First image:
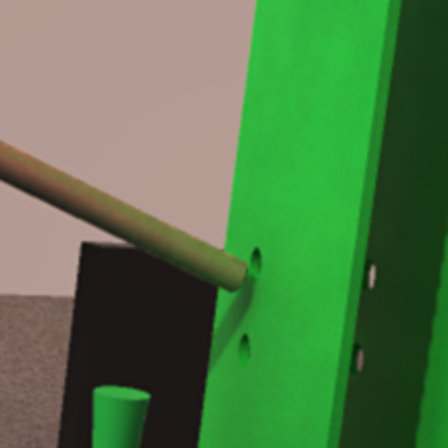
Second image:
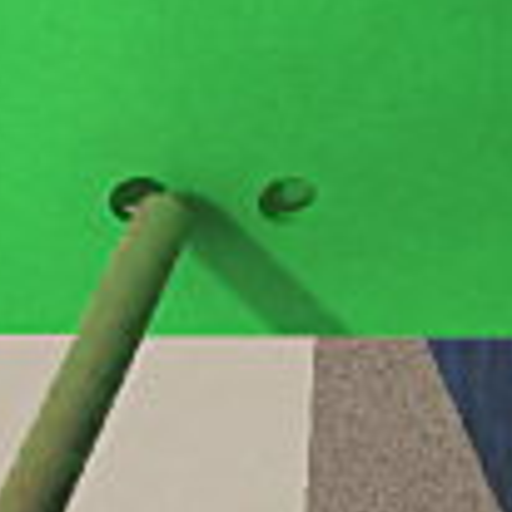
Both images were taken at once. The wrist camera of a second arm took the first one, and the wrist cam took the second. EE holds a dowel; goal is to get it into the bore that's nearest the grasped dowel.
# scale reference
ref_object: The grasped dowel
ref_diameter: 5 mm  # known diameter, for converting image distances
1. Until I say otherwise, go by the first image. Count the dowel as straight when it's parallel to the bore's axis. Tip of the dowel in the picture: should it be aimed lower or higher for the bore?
higher
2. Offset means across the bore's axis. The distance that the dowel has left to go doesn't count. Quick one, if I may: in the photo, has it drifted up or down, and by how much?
Down, 2 mm
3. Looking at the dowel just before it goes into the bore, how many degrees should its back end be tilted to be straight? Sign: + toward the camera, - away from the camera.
-2°
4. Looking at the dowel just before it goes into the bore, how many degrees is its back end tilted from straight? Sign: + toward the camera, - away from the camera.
+2°
